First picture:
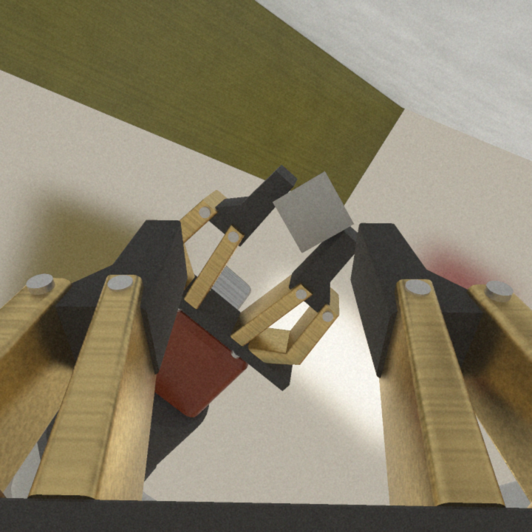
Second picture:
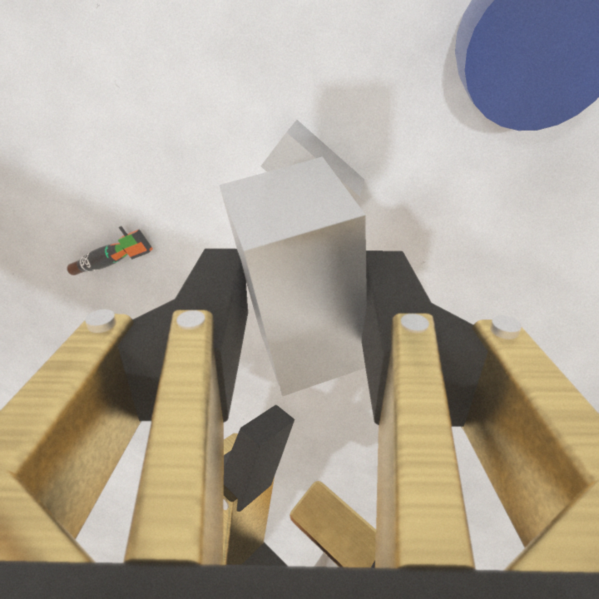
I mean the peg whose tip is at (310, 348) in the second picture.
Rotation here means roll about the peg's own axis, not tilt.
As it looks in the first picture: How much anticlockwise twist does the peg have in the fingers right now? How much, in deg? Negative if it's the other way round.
-18.9

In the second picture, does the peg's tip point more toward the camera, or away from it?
away

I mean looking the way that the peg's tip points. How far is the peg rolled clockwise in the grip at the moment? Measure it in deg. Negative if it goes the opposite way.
-18.9

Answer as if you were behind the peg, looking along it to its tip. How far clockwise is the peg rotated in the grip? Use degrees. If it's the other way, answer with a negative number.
-18.9
